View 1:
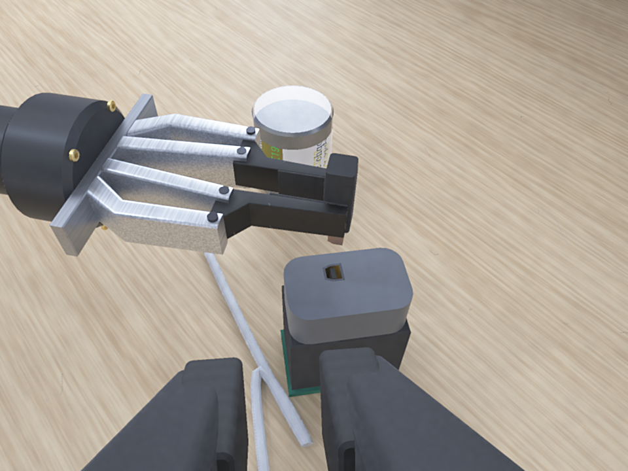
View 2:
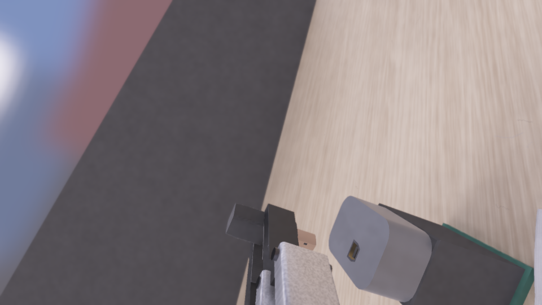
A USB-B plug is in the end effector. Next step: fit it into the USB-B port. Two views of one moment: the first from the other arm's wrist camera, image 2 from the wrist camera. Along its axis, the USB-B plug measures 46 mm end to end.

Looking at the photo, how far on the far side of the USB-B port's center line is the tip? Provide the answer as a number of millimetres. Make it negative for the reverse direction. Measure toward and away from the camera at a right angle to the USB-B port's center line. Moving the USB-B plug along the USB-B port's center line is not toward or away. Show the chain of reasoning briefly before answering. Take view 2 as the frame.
View 2: tip at (313, 244), USB-B port at (353, 251)
View 1: tip at (336, 238), USB-B port at (333, 272)
Let g be the gap along the axis, d the offset away from view 2's camera, and s the offset downward in view 2
s ≈ 3.0 mm
In view 2 it looks 21.0 mm out along the axis: 0.88 g + 0.47 d = 21.0
In view 1 it looks -0.1 mm across the axis (right is positive): 0.85 d - 0.52 s = -0.1
Solving: g = 22.9 mm, d = 1.7 mm
Answer: 1.7

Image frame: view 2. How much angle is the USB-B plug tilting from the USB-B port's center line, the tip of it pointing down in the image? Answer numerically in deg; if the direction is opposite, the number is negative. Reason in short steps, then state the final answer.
Tip at (313, 244)
30 mm back along its center line: (260, 227)
If it were straight, that would be at (260, 227)
The difference has a component of 0.0 px down in the image
At about 1.98 px/mm, that's 0.0 / 1.98 = 0.0 mm
Its tail end leans asin(0.0 / 30) = 0° that way
Answer: 0

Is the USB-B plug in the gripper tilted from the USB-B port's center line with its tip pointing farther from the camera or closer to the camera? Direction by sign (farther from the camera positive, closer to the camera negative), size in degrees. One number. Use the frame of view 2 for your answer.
0

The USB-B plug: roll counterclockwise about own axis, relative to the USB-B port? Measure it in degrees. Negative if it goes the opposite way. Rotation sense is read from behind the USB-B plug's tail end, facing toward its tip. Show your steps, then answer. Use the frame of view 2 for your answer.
Across its tip, its midline runs from (309, 249) to (316, 239)
Matched to the USB-B port, that would run from (310, 251) to (315, 237)
So it's rolled about 20° clockwise
Answer: -20

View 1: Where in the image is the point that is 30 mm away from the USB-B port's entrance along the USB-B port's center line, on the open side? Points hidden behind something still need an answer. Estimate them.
(336, 234)

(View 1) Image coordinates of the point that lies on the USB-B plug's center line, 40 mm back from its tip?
(341, 176)

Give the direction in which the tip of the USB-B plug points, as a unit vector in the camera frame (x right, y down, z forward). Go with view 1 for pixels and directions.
[-0.02, 0.64, 0.77]

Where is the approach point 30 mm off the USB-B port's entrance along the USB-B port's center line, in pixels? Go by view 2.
(303, 235)

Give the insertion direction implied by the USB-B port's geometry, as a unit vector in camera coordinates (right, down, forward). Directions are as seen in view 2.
[0.93, 0.34, 0.17]

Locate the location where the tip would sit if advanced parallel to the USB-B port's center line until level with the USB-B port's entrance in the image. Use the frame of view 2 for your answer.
(350, 256)

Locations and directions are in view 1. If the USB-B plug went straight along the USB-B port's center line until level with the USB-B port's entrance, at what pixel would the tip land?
(333, 267)

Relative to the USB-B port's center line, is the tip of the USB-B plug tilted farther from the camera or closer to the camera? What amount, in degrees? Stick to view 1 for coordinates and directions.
0°
